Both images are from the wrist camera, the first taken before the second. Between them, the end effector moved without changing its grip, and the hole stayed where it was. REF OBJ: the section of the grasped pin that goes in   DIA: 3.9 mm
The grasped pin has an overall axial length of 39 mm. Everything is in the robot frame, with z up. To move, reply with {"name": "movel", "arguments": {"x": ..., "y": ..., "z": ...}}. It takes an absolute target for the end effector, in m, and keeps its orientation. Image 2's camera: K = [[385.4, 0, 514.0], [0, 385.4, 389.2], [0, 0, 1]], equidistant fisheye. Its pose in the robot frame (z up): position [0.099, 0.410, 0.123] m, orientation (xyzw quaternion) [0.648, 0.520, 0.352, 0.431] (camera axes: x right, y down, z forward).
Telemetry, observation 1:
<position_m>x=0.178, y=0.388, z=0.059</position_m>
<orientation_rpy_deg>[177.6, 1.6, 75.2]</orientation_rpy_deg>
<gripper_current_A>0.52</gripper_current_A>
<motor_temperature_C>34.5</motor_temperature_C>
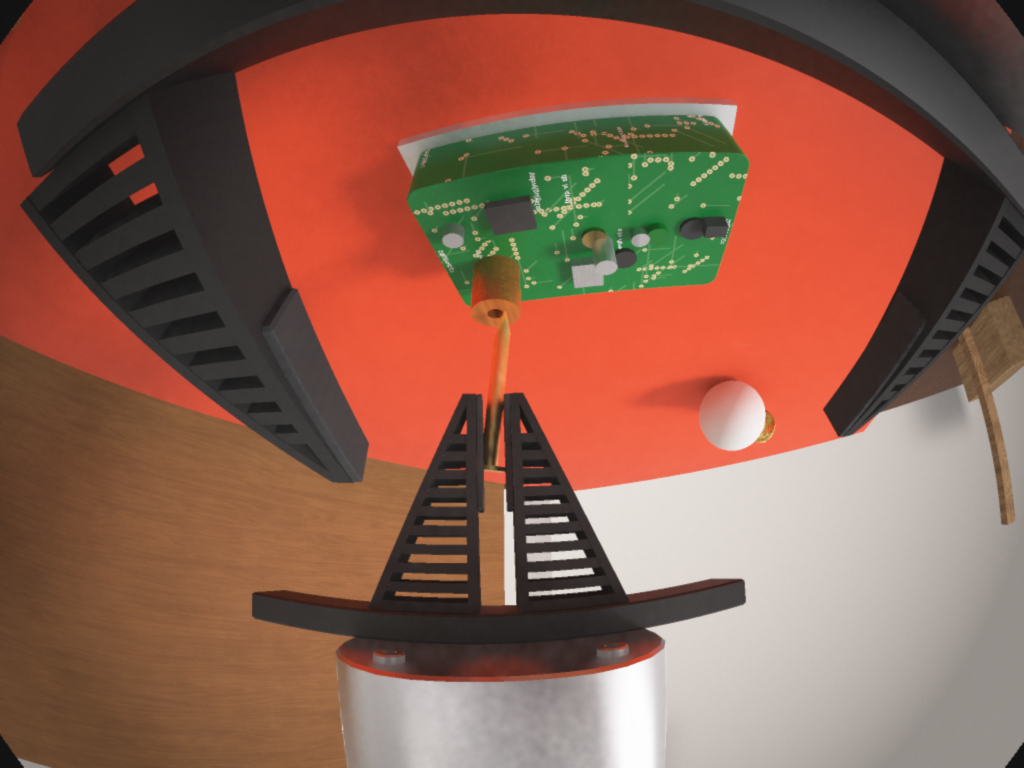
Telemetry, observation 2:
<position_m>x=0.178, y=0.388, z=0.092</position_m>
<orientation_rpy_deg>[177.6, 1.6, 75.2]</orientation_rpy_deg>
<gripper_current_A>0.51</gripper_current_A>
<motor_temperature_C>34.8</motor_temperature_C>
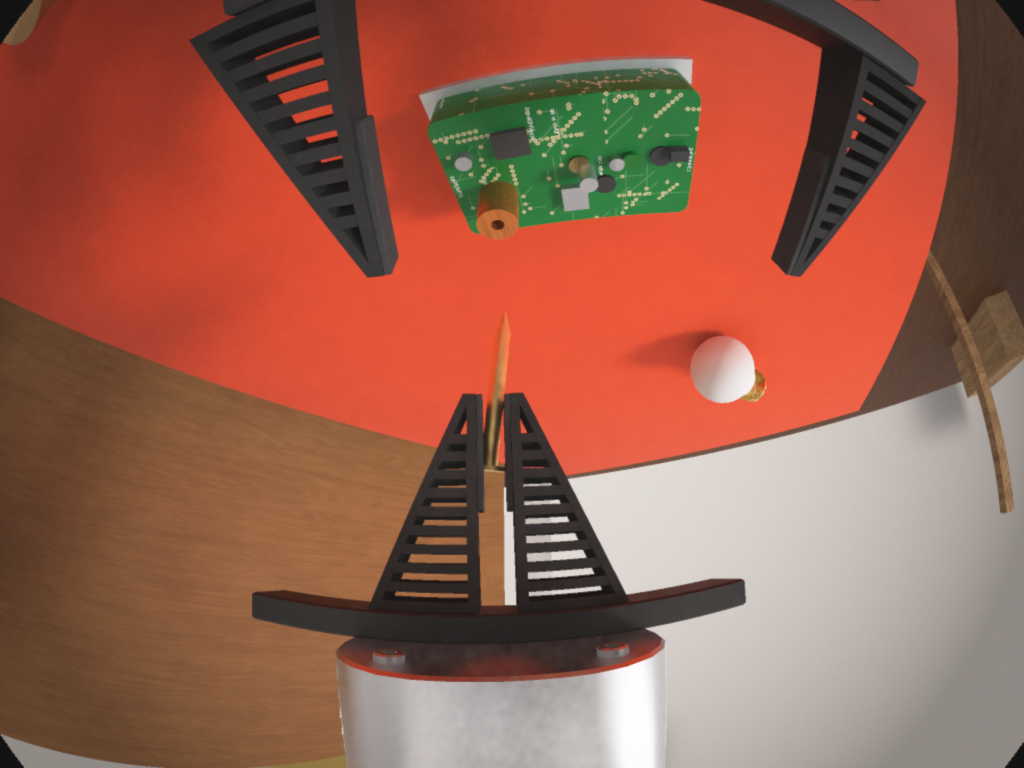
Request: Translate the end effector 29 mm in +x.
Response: {"name": "movel", "arguments": {"x": 0.207, "y": 0.388, "z": 0.092}}
